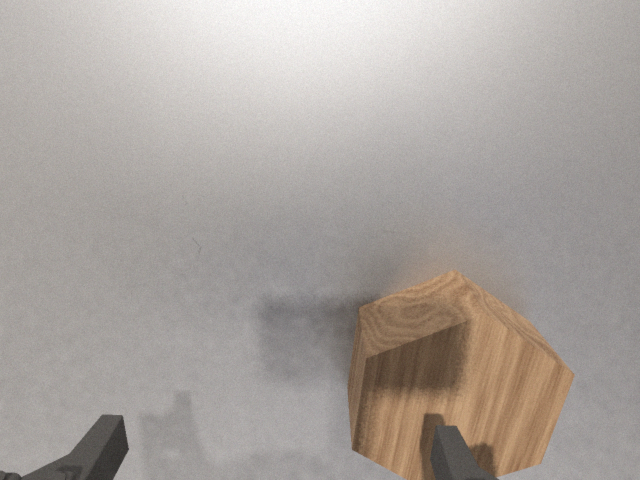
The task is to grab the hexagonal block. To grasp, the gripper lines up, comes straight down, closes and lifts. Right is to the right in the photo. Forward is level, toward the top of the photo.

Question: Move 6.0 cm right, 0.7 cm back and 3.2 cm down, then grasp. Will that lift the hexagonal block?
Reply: Yes.
